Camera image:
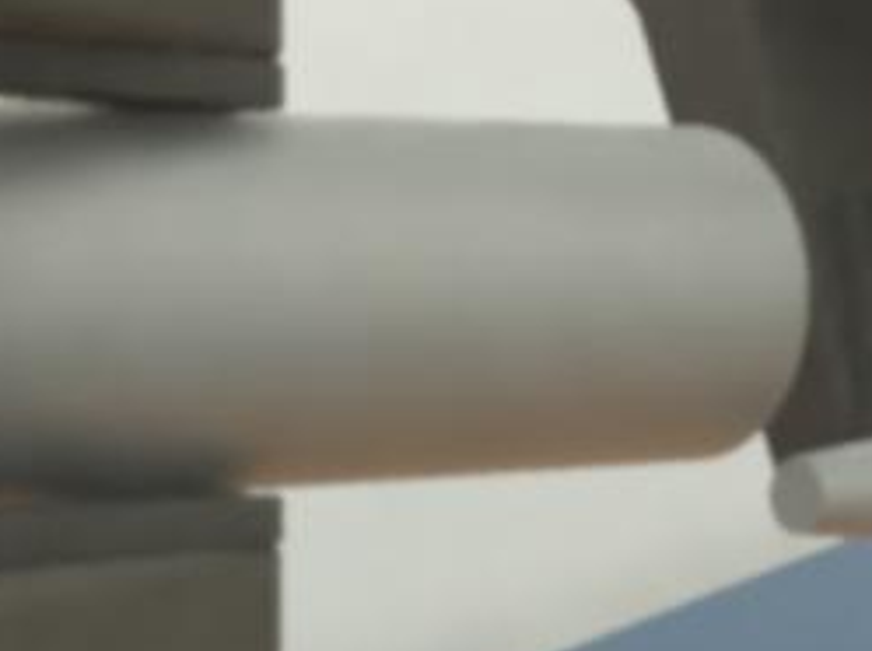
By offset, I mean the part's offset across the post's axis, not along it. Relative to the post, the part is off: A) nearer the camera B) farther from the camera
B
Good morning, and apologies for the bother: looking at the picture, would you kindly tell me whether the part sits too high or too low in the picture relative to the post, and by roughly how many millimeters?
Too high, by 9.4 mm
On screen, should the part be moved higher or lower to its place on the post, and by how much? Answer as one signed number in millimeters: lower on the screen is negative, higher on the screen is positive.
-9.4 mm
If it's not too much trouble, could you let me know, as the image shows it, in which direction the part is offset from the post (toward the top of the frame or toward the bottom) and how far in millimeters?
Toward the top of the frame, 9.4 mm
